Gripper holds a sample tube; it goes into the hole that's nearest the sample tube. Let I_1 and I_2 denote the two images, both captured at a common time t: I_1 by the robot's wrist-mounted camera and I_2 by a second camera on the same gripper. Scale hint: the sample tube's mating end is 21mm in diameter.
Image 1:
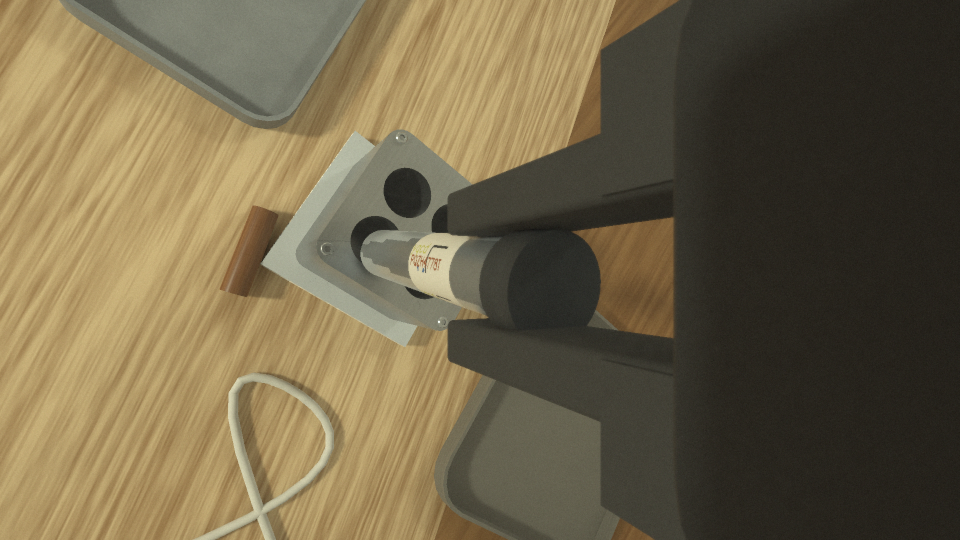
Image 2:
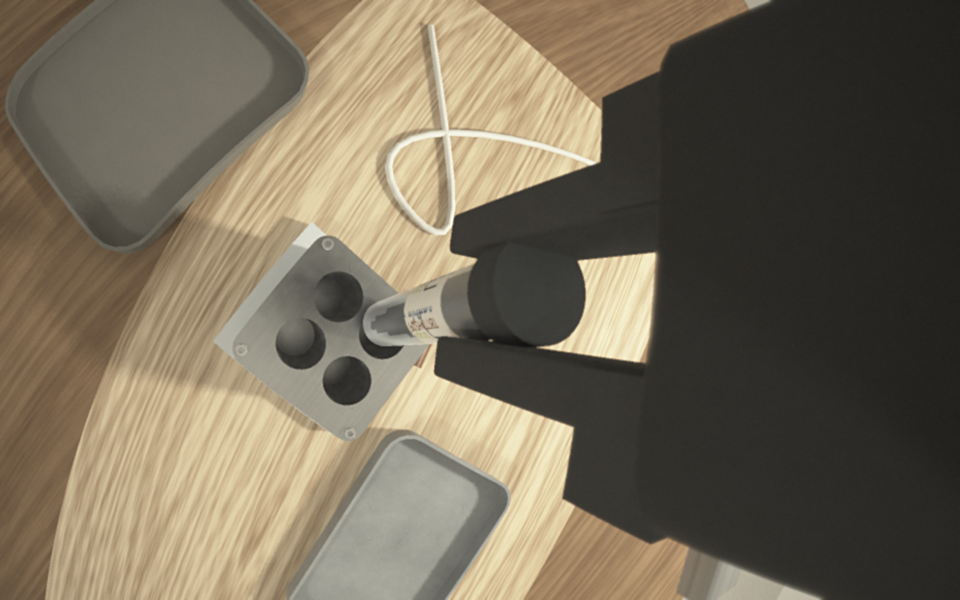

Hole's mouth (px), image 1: x=376, y=241
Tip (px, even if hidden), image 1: x=383, y=253
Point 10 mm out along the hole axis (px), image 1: x=383, y=240
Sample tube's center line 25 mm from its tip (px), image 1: x=402, y=257
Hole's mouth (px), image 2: x=383, y=334
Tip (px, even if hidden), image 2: x=384, y=323
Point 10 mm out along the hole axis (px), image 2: x=388, y=336
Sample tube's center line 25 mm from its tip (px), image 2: x=400, y=320
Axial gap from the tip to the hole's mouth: 4.9 mm
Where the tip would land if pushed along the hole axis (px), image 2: x=381, y=323
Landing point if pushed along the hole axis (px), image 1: x=380, y=253
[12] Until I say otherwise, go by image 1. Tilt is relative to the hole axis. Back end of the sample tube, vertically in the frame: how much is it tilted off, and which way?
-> 6°, down
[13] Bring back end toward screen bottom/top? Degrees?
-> Toward screen top, 6°
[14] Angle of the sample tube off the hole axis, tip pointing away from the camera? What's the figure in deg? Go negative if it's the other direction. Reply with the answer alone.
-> 2
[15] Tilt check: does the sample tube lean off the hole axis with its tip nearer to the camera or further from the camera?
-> Further
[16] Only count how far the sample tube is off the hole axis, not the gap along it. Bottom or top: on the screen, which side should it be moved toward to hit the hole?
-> top
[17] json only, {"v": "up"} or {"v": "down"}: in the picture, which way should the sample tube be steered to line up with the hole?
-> {"v": "up"}
